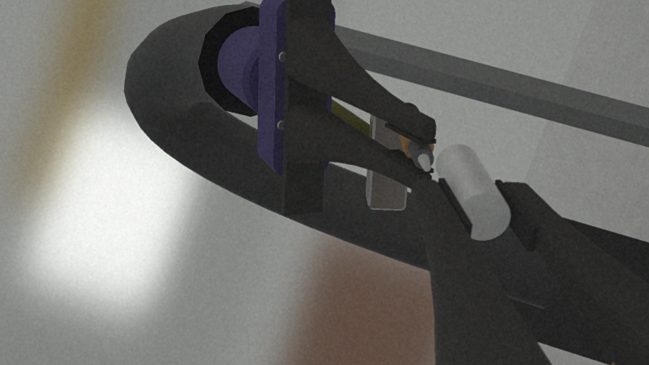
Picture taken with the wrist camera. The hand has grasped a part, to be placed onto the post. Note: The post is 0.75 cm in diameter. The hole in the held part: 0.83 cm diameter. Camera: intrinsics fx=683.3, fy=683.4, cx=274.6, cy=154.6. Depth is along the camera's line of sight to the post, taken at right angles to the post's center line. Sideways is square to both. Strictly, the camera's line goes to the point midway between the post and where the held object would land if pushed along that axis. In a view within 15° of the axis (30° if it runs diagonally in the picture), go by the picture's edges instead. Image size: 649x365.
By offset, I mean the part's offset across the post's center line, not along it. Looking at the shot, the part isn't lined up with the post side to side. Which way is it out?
Right

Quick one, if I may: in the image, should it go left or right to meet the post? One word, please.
left

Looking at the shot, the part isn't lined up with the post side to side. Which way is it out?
Right

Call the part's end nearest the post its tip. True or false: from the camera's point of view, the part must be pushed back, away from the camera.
True

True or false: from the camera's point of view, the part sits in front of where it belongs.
True

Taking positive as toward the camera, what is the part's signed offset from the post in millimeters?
+6.0 mm
